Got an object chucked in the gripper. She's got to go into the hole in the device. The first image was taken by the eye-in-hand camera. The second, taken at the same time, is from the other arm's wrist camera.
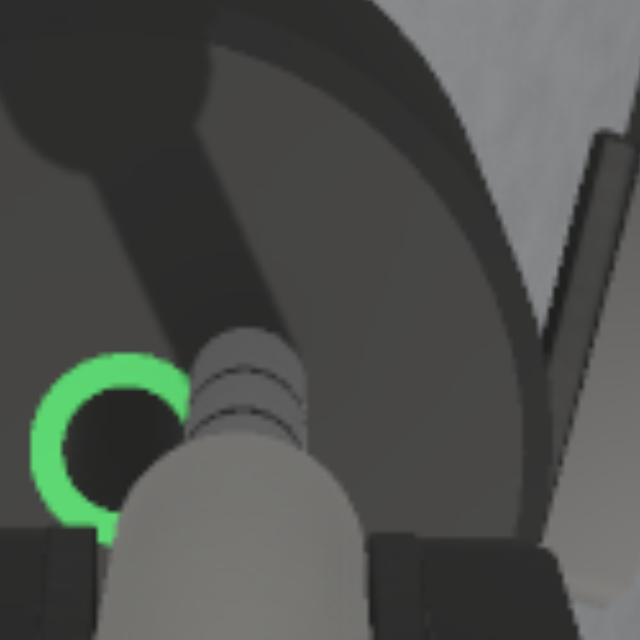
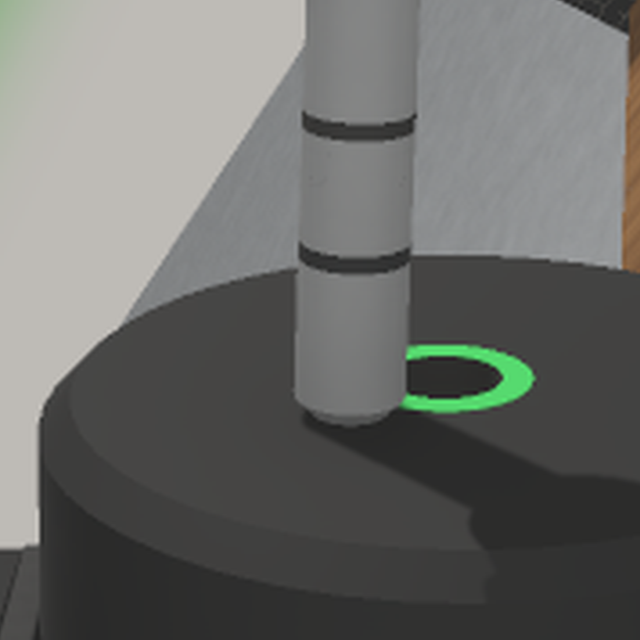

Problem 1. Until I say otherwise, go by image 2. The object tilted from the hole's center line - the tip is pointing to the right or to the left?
Left
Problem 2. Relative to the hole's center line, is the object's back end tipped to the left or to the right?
Right
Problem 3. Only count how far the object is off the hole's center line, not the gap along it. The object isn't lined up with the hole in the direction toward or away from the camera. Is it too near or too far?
Too near
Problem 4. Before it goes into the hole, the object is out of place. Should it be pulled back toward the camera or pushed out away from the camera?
Pushed out
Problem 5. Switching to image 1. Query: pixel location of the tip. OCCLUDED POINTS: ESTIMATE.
[248, 381]
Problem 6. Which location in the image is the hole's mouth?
[125, 449]
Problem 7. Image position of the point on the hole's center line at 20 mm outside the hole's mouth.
[115, 577]
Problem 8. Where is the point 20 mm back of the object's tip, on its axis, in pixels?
[241, 492]
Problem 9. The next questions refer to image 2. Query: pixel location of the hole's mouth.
[443, 377]
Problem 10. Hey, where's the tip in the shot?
[349, 409]
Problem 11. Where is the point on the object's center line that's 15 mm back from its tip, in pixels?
[357, 152]
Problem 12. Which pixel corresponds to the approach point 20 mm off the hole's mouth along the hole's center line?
[445, 46]
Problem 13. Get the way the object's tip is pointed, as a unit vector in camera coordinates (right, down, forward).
[-0.04, 0.99, 0.11]
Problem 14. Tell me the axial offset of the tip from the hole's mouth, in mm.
0
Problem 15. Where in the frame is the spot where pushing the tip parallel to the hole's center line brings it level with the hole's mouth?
[349, 413]
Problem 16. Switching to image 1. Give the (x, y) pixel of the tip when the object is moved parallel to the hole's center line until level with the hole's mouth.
[248, 380]
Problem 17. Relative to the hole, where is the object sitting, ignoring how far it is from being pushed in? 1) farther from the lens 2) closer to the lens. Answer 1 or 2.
2
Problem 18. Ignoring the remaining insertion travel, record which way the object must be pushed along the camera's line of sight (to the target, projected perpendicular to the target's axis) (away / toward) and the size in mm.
Away, 4 mm
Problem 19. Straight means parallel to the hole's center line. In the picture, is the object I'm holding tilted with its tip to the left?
No
